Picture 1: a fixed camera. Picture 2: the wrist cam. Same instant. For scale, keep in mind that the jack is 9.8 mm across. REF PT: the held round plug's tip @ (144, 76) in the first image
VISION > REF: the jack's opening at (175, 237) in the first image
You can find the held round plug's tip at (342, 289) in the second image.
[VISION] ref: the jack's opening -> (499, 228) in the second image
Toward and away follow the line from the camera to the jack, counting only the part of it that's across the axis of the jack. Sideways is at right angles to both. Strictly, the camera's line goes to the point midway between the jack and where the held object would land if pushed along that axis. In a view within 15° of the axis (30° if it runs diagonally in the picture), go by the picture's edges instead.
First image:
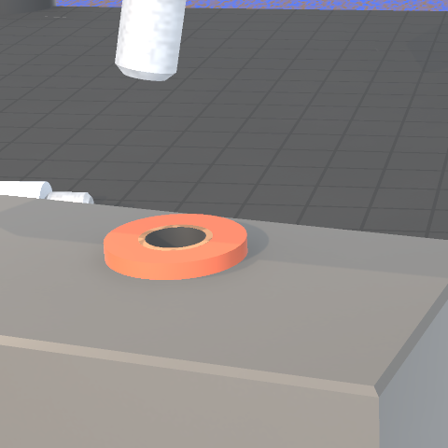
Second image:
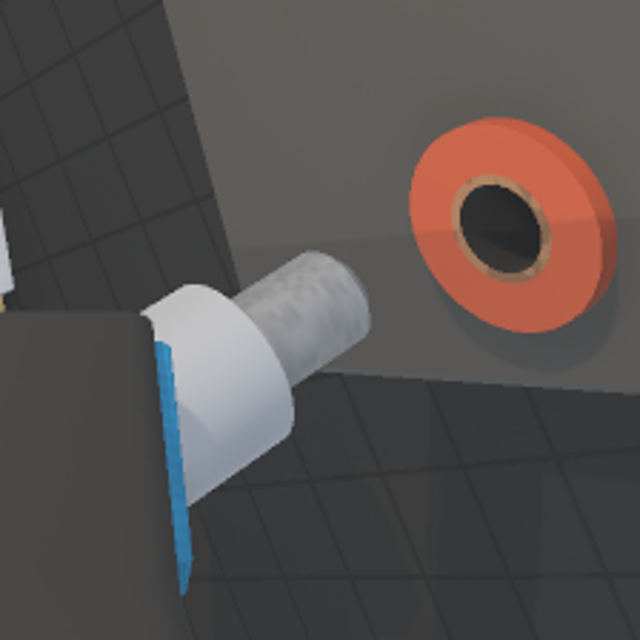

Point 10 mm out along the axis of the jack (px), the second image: (441, 257)
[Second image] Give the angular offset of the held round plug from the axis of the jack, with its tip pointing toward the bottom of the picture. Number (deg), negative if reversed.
-6
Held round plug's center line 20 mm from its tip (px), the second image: (178, 396)
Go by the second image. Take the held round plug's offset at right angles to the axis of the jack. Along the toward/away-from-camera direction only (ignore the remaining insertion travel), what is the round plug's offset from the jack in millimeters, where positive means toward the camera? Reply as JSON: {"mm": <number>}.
{"mm": 2.7}
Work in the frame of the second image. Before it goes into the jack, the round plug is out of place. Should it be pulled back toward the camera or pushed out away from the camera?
Pushed out
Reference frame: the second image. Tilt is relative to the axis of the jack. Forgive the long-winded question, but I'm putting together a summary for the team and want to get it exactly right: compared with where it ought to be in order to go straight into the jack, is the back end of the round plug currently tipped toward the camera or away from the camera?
Away
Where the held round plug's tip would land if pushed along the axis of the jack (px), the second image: (511, 207)
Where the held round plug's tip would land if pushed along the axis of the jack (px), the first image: (157, 240)
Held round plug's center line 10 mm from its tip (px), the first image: (153, 10)
